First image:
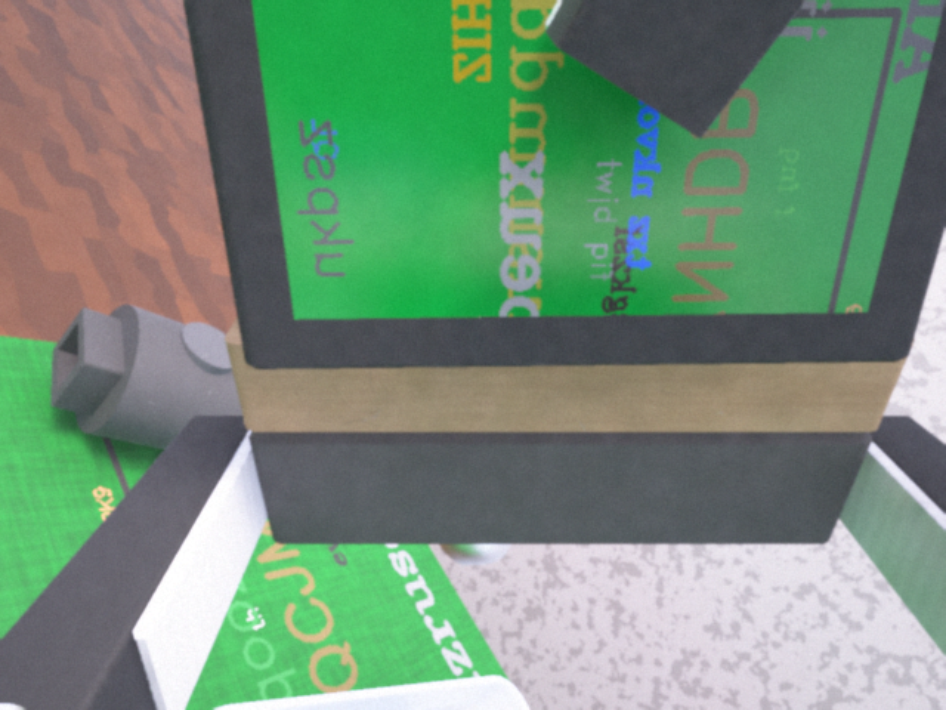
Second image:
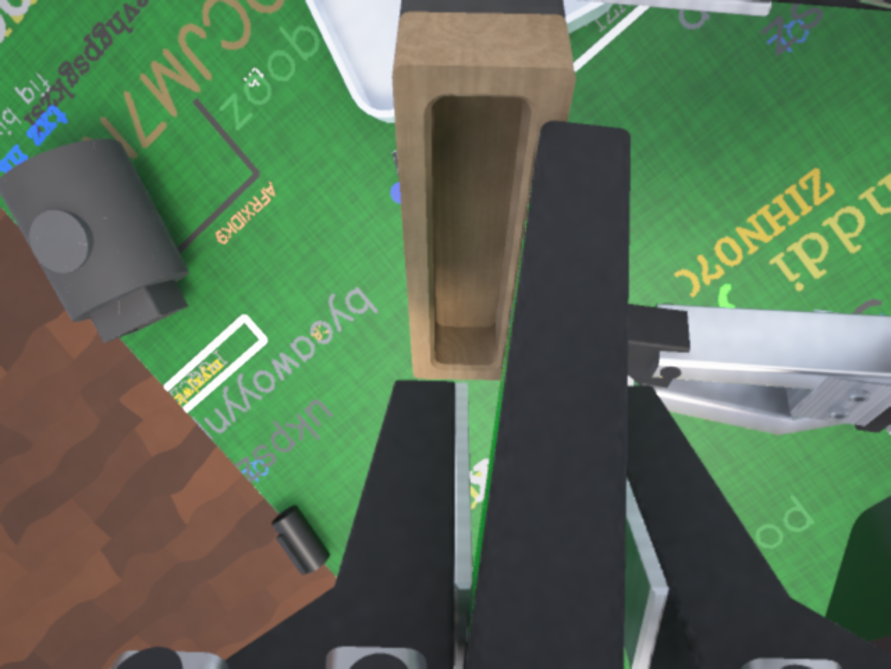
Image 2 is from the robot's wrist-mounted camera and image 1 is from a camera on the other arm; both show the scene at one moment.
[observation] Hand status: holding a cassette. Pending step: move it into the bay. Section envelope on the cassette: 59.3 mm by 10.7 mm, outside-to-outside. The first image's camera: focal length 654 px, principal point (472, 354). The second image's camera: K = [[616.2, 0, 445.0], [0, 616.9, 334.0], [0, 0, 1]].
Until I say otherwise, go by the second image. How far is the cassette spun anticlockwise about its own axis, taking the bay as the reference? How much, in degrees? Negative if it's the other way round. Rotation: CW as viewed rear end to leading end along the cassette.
0

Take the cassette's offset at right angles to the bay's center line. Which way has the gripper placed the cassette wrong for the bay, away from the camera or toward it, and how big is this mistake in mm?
Away from the camera, 2.1 mm.

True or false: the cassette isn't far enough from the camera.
False

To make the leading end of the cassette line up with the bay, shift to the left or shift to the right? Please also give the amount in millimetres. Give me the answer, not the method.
12.4 mm left

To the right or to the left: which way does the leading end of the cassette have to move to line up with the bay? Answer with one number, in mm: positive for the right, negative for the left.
-12.4

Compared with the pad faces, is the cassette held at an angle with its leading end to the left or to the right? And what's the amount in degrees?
9° right

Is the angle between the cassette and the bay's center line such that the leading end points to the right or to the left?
Right

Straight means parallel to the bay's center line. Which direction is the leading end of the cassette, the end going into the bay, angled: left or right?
right
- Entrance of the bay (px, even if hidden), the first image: (559, 295)
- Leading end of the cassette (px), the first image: (568, 344)
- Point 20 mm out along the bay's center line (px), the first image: (574, 109)
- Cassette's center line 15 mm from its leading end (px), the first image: (577, 184)
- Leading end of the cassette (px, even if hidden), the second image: (550, 279)
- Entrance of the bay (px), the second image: (471, 269)
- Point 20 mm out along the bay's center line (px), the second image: (471, 378)
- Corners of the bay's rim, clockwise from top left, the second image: (430, 99), (533, 101), (495, 369), (434, 367)
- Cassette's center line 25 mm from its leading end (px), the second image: (536, 421)
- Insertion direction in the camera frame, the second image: [0.02, -0.83, 0.56]
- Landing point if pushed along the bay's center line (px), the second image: (550, 273)
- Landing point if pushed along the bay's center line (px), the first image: (567, 355)

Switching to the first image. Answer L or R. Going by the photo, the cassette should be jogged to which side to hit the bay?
L

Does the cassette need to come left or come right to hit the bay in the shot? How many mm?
Left, 1.4 mm

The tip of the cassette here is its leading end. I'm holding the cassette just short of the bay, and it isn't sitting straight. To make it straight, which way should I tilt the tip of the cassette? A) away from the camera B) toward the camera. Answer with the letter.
A

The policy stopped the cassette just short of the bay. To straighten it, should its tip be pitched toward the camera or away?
Its tip should be pitched away from the camera.
